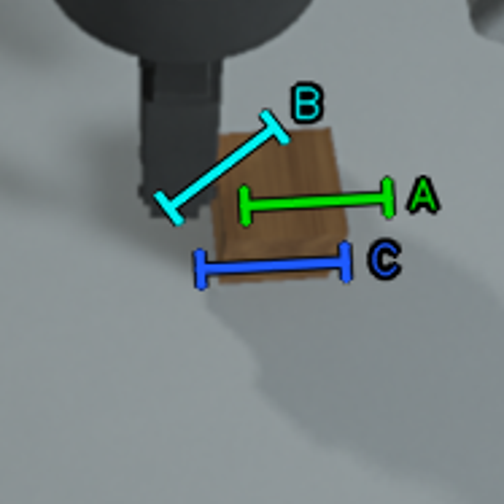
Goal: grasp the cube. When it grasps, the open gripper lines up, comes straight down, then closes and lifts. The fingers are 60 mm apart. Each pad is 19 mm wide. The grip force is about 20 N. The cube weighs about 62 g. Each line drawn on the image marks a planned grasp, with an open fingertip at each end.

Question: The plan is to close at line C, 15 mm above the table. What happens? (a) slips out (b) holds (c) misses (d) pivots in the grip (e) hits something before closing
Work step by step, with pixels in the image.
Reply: Open fingertips: (200, 269) and (345, 261)
Way in: clear.
The fingers overlap it by 32 mm from their tips.
Width at the pads: 46 mm
Once gripped, the pads press on it head-on.
Weight: about 62 g
Center of mass: (273, 208), 21 mm horizontally from the middle of where it's gripped
The pads can hold that.
Answer: b
